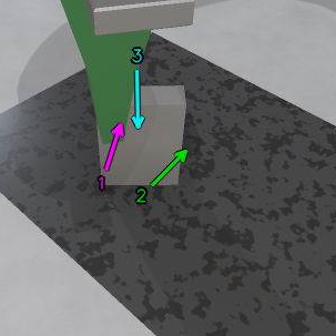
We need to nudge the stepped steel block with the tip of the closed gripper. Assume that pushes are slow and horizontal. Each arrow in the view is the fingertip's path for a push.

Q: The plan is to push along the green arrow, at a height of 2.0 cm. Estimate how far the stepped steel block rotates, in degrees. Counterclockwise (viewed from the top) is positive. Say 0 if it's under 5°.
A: 34
